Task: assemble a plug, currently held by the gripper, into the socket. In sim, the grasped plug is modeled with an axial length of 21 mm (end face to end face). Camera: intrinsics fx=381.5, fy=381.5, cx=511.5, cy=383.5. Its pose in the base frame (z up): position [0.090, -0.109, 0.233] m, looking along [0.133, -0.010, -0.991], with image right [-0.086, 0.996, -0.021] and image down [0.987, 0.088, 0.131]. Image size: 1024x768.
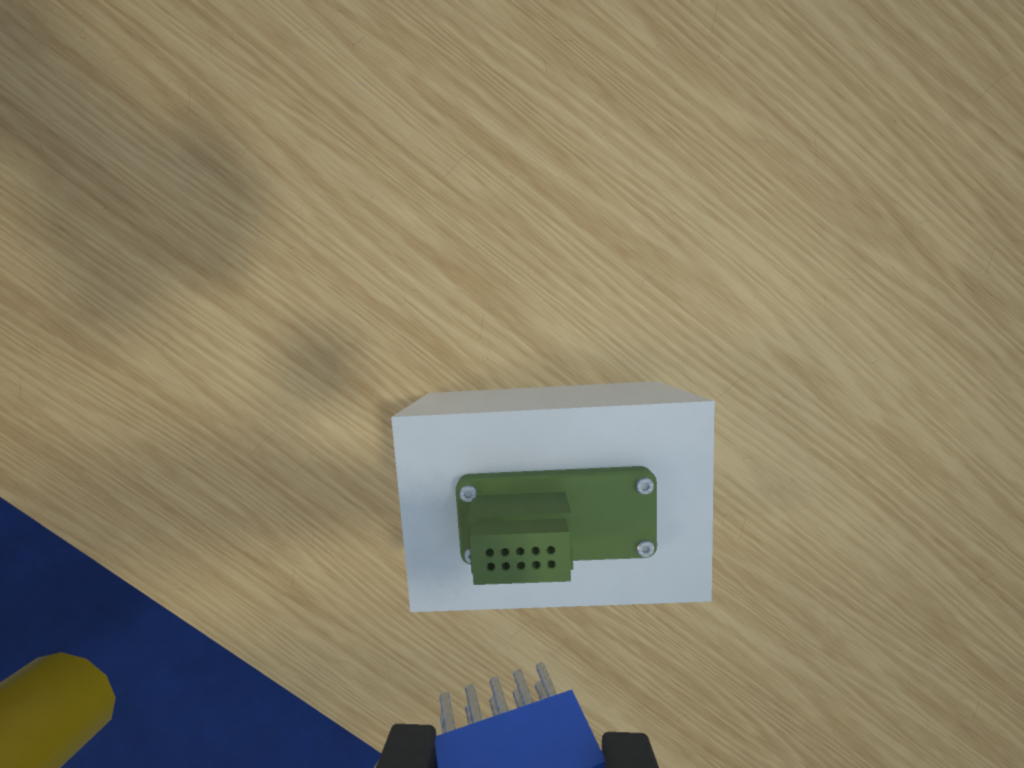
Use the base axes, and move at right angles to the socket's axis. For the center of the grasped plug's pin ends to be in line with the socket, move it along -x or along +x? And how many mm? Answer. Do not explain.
1.2 mm +x
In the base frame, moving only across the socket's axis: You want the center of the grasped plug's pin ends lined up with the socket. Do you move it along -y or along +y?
+y
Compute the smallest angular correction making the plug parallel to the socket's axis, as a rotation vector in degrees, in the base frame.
[20, -5, 0]
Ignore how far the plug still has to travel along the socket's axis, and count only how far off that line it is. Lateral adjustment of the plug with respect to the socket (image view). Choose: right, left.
Right
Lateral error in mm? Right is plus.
-5.7 mm
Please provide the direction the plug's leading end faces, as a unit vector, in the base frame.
[-0.09, -0.35, -0.93]
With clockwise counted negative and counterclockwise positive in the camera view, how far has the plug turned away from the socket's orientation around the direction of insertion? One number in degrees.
-3.7°
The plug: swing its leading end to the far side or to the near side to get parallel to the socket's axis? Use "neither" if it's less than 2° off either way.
far side
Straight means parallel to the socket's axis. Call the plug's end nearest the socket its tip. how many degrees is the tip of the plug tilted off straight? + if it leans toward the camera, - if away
+6.7°
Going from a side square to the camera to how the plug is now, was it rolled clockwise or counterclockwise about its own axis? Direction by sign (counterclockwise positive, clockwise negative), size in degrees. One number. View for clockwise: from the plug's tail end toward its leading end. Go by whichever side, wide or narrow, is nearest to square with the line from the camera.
-12.6
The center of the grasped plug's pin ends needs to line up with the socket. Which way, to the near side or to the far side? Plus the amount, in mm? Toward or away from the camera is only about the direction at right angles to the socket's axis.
1.5 mm to the far side
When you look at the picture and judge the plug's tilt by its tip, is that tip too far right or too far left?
The tip is too far left.
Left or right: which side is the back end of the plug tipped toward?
Right
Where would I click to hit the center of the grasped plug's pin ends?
[493, 689]
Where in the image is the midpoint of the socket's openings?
[520, 558]
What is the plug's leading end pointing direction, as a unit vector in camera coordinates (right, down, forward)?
[-0.32, -0.24, 0.92]
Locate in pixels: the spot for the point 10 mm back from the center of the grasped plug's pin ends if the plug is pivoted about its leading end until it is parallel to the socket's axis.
[490, 741]
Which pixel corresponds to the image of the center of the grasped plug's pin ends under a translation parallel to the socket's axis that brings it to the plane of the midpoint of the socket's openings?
[503, 554]
